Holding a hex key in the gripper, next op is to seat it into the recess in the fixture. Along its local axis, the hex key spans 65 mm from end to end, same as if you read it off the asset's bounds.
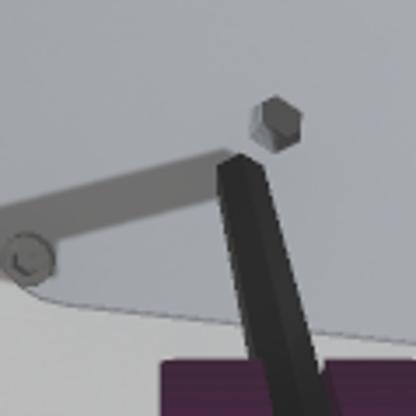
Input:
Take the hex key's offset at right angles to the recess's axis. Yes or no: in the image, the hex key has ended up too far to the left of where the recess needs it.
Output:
Yes
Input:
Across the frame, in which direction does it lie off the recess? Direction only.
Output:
left
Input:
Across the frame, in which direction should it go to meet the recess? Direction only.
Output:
right
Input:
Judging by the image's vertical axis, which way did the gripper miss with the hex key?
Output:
Down
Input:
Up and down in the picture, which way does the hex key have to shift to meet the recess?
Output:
Up
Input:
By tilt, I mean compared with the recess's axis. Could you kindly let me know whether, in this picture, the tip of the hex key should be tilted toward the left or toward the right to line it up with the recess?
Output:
The tip should be tilted toward the right.
